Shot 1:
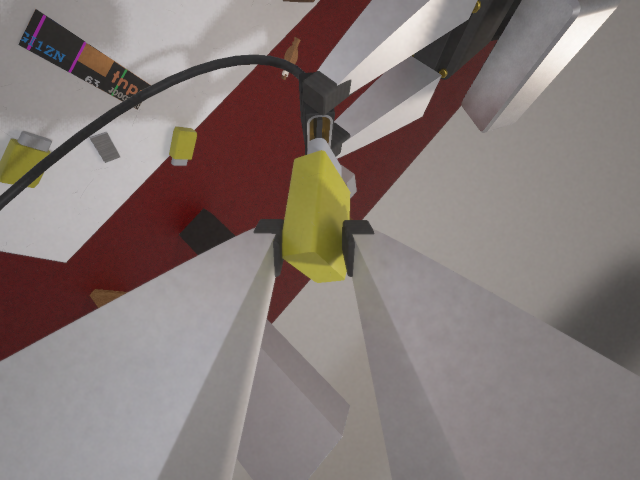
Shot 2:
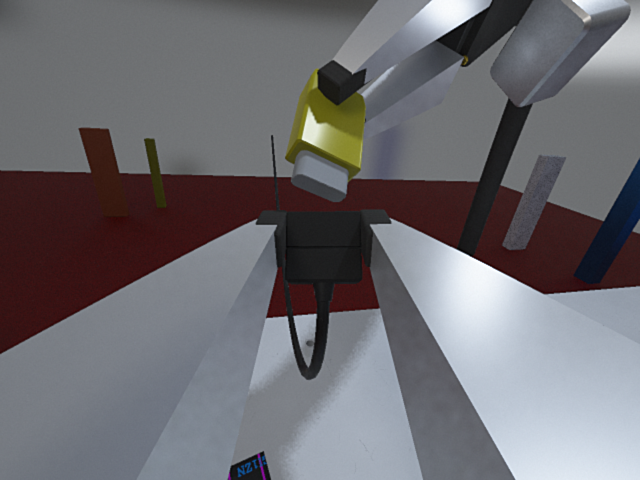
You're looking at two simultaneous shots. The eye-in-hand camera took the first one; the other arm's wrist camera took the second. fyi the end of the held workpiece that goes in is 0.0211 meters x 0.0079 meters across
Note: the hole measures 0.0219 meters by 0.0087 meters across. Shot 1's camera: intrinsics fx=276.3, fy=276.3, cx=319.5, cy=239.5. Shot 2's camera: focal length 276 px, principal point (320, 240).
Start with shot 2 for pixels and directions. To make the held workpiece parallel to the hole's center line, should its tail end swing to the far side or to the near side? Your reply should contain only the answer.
Near side
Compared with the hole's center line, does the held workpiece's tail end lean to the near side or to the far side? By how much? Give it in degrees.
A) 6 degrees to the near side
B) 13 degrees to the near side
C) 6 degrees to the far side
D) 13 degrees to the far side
D
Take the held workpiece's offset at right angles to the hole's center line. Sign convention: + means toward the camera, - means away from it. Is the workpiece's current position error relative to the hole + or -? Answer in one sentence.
The error is +.
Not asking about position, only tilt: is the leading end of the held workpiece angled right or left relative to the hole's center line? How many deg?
Left, 7 degrees
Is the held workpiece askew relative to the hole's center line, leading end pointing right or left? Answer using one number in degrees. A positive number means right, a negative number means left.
-7
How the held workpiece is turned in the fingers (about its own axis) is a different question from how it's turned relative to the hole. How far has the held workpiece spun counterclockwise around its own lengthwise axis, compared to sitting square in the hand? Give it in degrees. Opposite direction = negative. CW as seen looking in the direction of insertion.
28
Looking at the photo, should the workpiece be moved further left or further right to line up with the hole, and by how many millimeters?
Further right, 1.5 mm
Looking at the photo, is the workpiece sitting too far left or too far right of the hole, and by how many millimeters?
Too far left, 1.5 mm
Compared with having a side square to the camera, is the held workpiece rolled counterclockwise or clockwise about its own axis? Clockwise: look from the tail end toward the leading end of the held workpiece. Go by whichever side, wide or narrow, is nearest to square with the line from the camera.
Counterclockwise
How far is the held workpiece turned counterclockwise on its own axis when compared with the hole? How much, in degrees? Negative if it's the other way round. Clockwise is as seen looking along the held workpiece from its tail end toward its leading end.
28
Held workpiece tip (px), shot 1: (325, 156)
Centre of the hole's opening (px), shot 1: (319, 136)
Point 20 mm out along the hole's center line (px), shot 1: (326, 174)
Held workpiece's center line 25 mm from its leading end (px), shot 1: (321, 203)
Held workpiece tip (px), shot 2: (318, 189)
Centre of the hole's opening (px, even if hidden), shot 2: (323, 216)
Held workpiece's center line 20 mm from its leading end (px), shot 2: (325, 148)
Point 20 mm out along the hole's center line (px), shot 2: (323, 165)
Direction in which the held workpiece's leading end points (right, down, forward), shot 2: [-0.13, 0.90, -0.43]
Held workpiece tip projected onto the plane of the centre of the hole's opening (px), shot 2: (319, 215)
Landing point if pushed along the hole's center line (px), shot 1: (322, 138)
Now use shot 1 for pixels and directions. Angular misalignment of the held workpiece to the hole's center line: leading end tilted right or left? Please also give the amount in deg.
Right, 11 degrees
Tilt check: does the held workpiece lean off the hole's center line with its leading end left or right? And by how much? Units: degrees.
Right, 11 degrees
